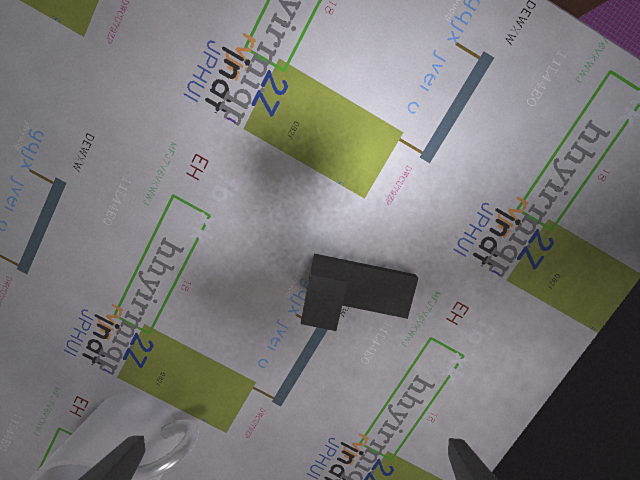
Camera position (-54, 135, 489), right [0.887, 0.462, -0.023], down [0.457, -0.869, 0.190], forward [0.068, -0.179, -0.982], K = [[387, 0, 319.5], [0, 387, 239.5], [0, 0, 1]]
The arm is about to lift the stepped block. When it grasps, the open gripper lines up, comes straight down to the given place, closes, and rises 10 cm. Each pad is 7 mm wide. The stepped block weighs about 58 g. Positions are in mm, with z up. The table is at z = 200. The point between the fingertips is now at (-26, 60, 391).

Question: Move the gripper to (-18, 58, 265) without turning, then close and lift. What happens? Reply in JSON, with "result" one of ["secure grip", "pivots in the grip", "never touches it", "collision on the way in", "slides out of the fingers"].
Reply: {"result": "never touches it"}

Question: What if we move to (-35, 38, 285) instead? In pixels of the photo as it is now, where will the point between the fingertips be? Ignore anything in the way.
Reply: (279, 337)

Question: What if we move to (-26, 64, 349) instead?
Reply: (308, 362)

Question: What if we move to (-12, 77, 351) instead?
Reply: (356, 353)
